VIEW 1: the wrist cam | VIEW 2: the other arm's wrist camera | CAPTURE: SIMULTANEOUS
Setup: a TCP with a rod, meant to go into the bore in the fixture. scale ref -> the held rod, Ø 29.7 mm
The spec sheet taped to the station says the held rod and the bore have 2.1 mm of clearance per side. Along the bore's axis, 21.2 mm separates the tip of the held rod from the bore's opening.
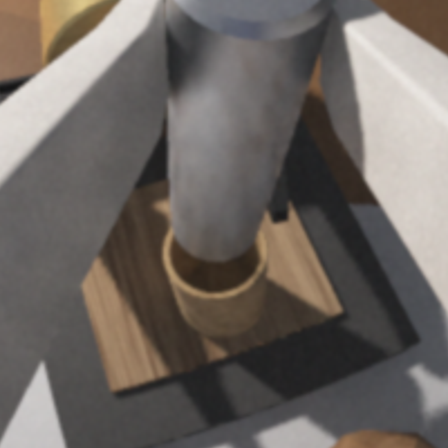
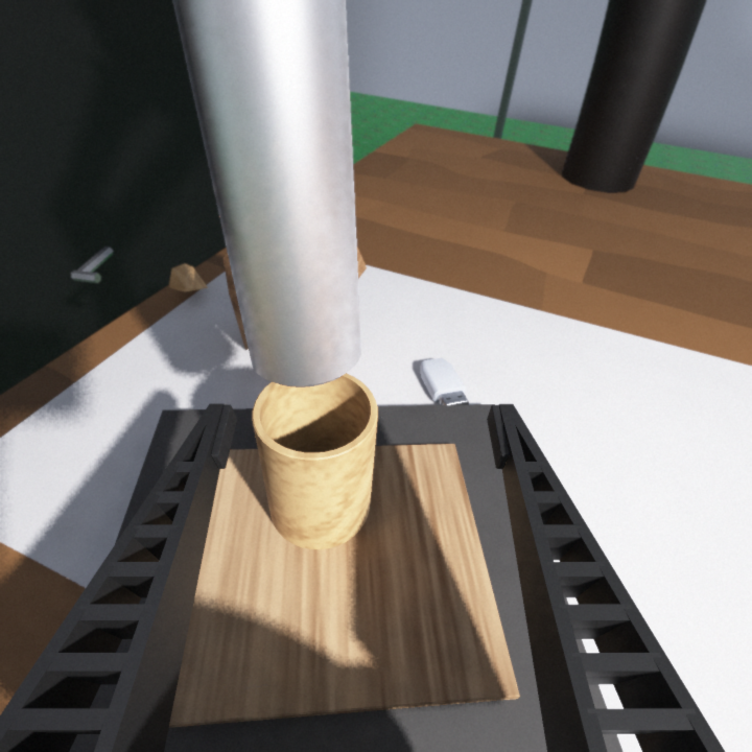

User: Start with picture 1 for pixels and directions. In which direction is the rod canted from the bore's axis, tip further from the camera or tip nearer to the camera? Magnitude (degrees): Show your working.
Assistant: If it were straight, the rod would be seen about 26° from end-on
It's seen about 20° from end-on
Its rear end leans 26 - 20 = 6° nearer to the camera, so its tip points further from the camera
Answer: 6 deg further
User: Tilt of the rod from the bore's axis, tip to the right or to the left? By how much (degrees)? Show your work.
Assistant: Tip at (215,221)
50 mm back along its center line: (225,156)
If it were straight, that would be at (205,139)
The difference has a component of 17.6 px to the right
At about 3.78 px/mm, that's 17.6 / 3.78 = 4.7 mm
Its rear end leans asin(4.7 / 50) = 5° that way, so its tip points to the left
Answer: 5 deg left
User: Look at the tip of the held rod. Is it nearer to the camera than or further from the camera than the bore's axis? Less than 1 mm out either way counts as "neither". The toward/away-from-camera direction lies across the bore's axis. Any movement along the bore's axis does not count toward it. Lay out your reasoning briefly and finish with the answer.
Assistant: Picture 1: tip at (215,221), bore at (215,250)
Picture 2: tip at (307,359), bore at (315,408)
Let g be the gap along the axis, d the offset away from picture 1's camera, and s the offset to the right in picture 1
s ≈ 1.2 mm
In picture 1 it looks 9.7 mm out along the axis: 0.4 g + 0.92 d - 0.01 s = 9.7
In picture 2 it looks 13.6 mm out along the axis: 0.68 g - 0.7 d + 0.2 s = 13.6
Solving: g = 21.1 mm, d = 1.4 mm
Answer: further
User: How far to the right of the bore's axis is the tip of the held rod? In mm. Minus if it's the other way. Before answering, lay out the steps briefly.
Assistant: Tip at (215,221), bore at (215,250)
Gap along the axis ≈ 21.2 mm
Pushed straight in, it lands at (218,246)
Its miss has a component of 3.4 px to the right
Scale that way ≈ 2.75 px/mm
Offset = 3.4 / 2.75 = 1.2 mm
Answer: +1.2
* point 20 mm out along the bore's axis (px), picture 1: (212,227)
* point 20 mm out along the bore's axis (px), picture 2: (313,359)
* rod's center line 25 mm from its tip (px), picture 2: (296,272)
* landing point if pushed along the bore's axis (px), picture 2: (310,411)
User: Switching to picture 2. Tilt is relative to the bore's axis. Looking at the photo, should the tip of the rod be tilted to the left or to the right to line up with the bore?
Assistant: To the left.
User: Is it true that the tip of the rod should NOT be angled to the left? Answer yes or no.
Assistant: no
